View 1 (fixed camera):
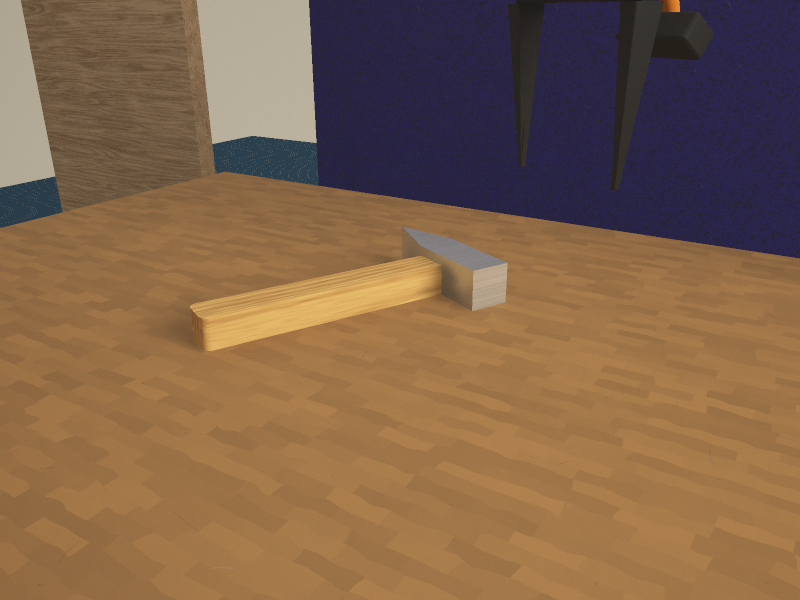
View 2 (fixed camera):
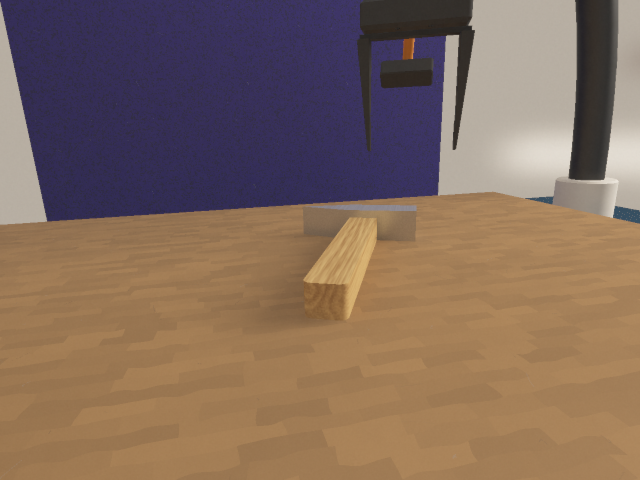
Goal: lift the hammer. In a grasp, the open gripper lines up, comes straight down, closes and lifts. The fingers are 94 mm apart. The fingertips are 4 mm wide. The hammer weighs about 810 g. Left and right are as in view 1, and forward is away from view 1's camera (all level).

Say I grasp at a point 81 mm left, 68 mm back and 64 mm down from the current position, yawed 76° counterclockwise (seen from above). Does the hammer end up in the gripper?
No.
